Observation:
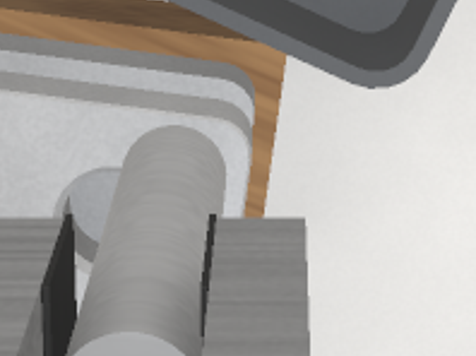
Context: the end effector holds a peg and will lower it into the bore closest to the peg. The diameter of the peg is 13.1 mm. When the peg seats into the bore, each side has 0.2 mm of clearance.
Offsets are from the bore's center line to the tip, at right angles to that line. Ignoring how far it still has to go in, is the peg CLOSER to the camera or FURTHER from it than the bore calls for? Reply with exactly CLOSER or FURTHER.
CLOSER
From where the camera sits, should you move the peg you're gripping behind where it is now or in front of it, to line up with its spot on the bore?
Behind
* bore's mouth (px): [113, 223]
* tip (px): [174, 174]
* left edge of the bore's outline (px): [62, 212]
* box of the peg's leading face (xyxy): [122, 125, 226, 223]
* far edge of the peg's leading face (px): [162, 222]
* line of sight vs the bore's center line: 26°
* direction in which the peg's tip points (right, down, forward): [0.00, -0.18, 0.98]
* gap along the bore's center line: 5.4 mm
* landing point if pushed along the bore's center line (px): [177, 158]
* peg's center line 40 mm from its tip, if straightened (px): [141, 339]
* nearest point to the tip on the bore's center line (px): [107, 242]
